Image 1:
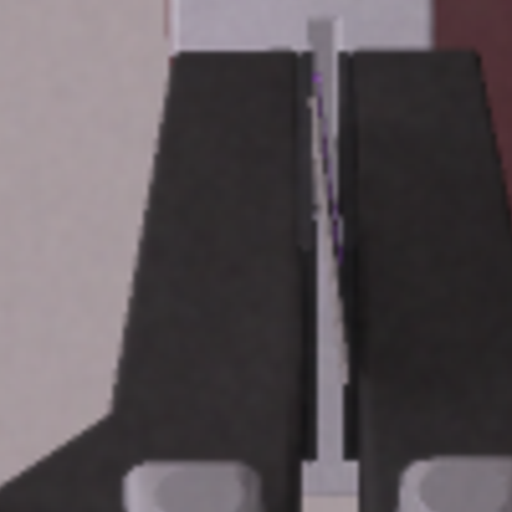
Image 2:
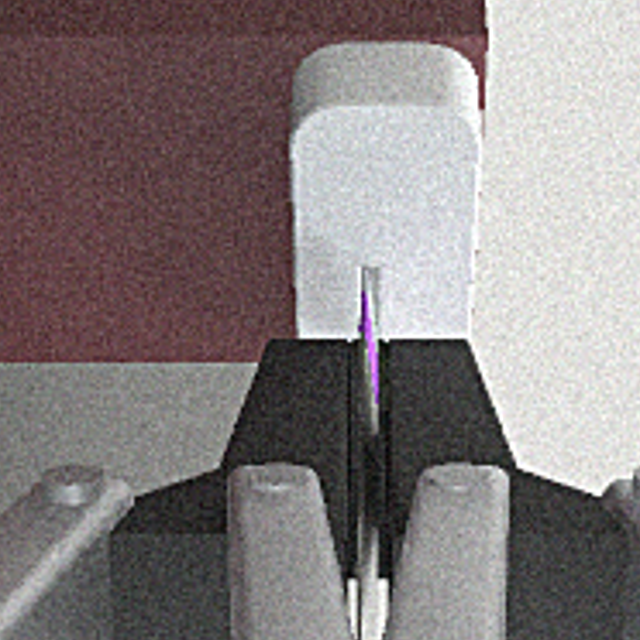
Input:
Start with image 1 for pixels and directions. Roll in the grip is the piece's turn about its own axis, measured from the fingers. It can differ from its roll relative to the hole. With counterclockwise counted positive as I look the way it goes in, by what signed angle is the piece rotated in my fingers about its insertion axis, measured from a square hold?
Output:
6.3°

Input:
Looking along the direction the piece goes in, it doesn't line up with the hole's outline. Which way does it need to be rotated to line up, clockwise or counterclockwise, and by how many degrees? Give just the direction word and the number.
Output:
clockwise 6.3

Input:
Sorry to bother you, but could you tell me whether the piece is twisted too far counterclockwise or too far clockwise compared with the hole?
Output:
Counterclockwise

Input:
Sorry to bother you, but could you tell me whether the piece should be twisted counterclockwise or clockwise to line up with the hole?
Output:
Clockwise

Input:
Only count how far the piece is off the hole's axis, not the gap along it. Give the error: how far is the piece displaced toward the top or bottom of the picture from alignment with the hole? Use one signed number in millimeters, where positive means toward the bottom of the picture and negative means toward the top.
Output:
+3 mm

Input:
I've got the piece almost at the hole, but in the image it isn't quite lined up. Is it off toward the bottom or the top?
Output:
bottom

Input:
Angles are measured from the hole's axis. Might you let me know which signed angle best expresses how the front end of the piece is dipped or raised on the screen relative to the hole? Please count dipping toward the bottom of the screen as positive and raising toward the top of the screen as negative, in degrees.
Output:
+1.7°

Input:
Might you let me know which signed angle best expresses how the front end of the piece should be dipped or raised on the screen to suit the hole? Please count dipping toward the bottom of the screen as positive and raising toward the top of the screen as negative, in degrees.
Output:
-1.7°
